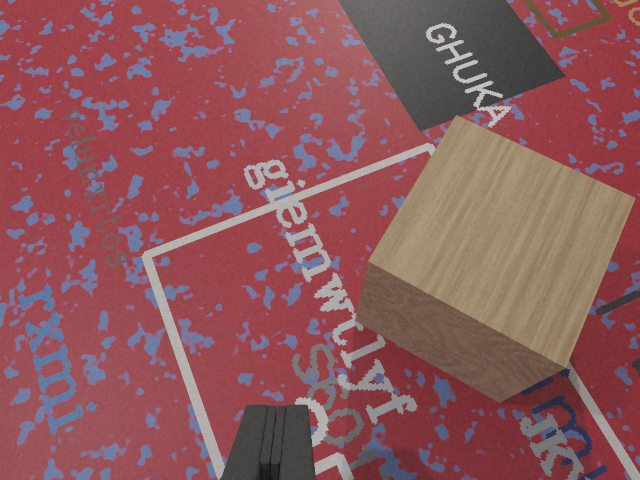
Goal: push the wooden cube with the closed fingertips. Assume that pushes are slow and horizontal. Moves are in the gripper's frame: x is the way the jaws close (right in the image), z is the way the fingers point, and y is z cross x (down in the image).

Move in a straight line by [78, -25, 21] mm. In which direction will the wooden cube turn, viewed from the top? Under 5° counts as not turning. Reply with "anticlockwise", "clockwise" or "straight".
anticlockwise
